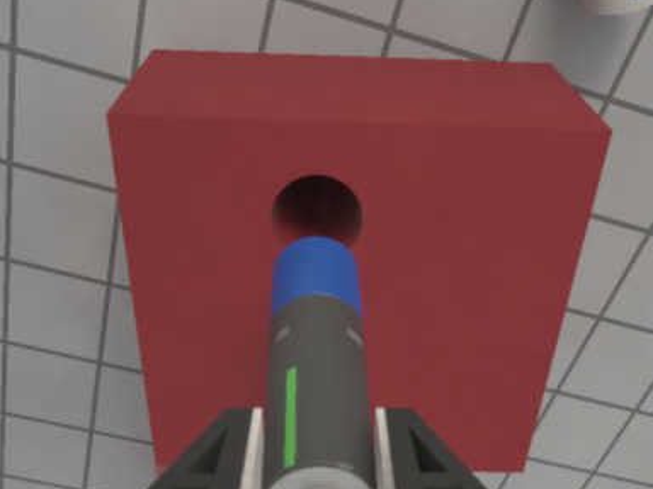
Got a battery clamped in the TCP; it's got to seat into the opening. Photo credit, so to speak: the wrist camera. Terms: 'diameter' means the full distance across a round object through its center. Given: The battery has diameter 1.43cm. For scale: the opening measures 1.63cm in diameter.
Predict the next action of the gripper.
Swing the battery's tail end 6° towards the camera, pivoting on its tip. Move the battery 3.9 mm towards the camera. Then slide it straight in.
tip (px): (315, 273)
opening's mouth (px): (316, 219)
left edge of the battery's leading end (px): (272, 273)
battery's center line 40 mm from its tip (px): (318, 444)
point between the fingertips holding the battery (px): (319, 443)
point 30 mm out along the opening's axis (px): (315, 304)
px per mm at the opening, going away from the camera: 5.4
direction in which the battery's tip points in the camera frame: [-0.02, -0.70, 0.71]
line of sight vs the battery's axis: 33°
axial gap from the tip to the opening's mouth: 12.7 mm
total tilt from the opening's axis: 6°
